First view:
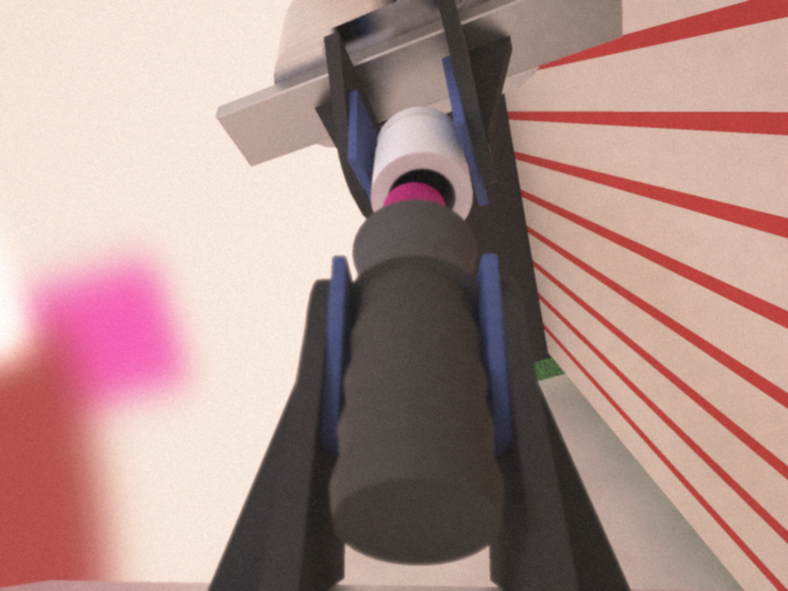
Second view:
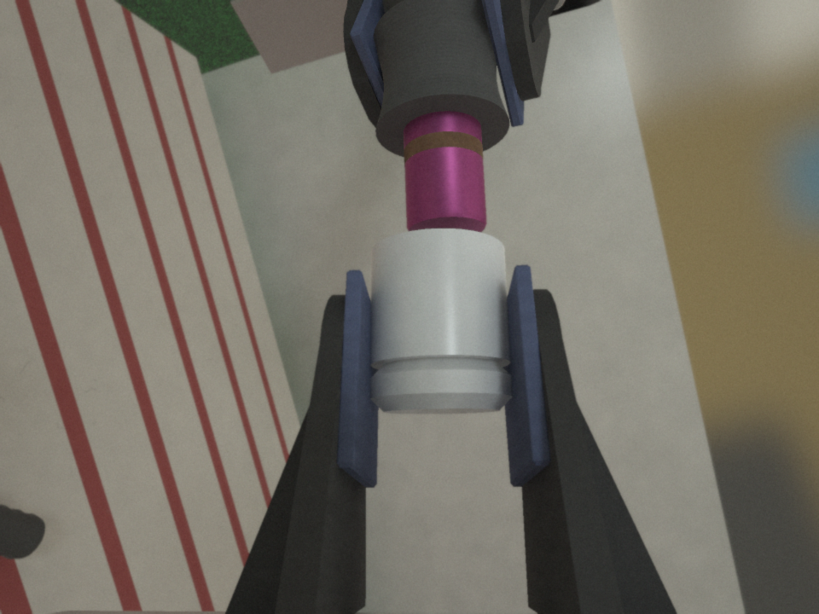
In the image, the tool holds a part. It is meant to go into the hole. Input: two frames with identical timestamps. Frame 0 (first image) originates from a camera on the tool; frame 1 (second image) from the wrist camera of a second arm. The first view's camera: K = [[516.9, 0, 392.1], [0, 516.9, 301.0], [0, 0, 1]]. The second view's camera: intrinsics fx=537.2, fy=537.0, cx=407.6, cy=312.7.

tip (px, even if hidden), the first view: (413, 210)
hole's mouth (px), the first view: (421, 199)
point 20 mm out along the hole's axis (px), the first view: (423, 259)
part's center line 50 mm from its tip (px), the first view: (415, 406)
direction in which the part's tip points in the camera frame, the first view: [0.03, -0.62, 0.79]
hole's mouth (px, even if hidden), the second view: (437, 253)
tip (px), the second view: (446, 229)
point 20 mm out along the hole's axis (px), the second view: (434, 137)
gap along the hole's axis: 4 mm
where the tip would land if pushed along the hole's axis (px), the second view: (447, 252)
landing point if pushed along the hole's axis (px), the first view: (413, 200)
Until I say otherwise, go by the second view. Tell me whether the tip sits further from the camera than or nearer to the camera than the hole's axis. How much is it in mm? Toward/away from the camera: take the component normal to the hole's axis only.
0 mm
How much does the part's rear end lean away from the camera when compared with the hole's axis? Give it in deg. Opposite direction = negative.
-4
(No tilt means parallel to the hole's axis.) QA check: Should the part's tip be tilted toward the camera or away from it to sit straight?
The tip should be tilted 4° toward the camera.
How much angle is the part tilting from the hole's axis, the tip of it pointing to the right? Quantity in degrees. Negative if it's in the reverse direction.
1
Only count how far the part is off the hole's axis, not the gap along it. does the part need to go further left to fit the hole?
yes
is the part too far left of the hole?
no
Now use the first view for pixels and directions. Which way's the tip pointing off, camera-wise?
Away from the camera.
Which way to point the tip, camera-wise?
Toward the camera.
